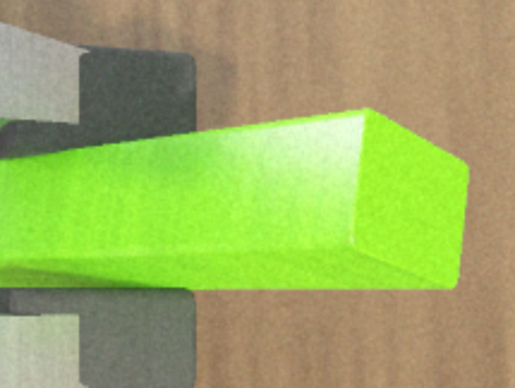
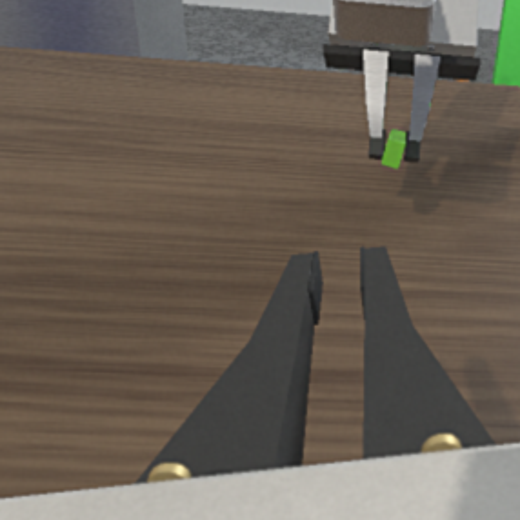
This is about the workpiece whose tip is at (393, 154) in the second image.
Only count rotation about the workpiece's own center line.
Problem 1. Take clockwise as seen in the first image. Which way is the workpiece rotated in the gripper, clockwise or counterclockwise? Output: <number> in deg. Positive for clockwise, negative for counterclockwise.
11
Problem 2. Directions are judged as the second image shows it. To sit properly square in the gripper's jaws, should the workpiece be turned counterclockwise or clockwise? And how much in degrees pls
Counterclockwise, 11°
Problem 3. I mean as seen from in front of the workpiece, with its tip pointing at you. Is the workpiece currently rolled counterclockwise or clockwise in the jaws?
Clockwise
